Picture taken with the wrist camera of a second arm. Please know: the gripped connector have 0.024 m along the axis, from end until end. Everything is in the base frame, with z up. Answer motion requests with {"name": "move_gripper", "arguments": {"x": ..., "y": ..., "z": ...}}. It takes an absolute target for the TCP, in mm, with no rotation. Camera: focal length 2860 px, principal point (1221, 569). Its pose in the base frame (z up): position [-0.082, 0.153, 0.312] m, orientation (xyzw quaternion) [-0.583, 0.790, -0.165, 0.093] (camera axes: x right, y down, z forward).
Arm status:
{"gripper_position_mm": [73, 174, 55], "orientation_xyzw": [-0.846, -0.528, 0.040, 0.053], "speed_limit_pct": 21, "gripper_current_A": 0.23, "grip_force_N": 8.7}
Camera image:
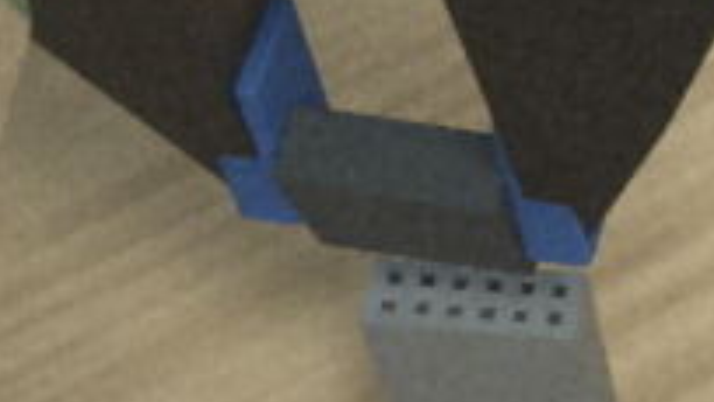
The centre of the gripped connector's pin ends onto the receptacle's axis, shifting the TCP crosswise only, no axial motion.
{"name": "move_gripper", "arguments": {"x": 72, "y": 173, "z": 55}}
